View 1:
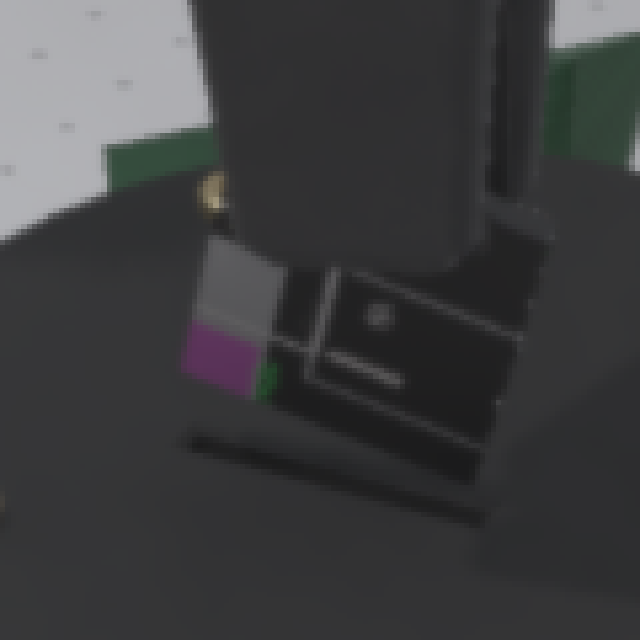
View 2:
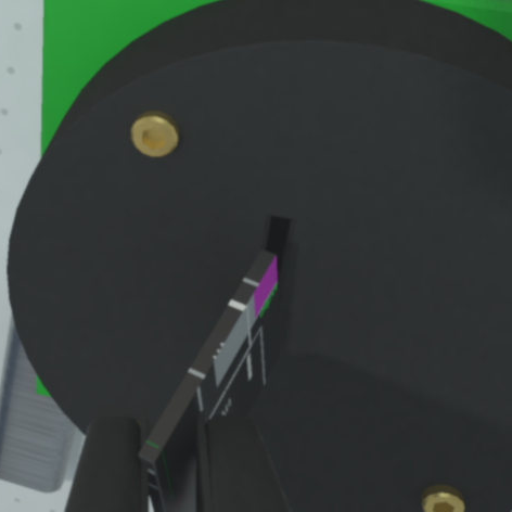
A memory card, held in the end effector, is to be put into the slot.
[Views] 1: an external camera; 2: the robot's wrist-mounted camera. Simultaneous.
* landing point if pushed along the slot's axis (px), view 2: (274, 284)
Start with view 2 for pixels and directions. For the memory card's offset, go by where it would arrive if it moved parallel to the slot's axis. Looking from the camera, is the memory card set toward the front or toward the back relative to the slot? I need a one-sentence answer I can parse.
It is set toward the front.
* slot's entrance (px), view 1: (336, 474)
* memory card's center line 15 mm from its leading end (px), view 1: (361, 306)
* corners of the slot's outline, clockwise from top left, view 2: (270, 218), (291, 222), (266, 352), (248, 348)
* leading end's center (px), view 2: (272, 304)
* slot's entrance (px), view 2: (268, 288)
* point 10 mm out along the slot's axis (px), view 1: (339, 361)
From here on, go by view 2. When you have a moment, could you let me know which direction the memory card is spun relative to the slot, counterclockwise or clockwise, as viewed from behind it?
Counterclockwise
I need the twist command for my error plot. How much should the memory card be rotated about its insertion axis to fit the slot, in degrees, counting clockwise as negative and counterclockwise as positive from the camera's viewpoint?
-6°
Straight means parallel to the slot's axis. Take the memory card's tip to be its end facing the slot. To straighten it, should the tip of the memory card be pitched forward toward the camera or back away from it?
The tip should be pitched back away from the camera.
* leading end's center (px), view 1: (330, 419)
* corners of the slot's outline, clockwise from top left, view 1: (198, 426), (491, 504), (476, 523), (183, 444)
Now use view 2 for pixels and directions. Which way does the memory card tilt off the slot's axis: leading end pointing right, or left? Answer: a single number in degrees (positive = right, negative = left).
19
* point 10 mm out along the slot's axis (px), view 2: (262, 336)
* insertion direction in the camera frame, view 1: [-0.03, 0.72, 0.69]
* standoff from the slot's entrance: 0.42 cm
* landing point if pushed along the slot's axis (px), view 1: (329, 467)
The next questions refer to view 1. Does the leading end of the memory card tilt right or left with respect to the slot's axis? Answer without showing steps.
left
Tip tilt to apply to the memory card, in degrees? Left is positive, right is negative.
-8°
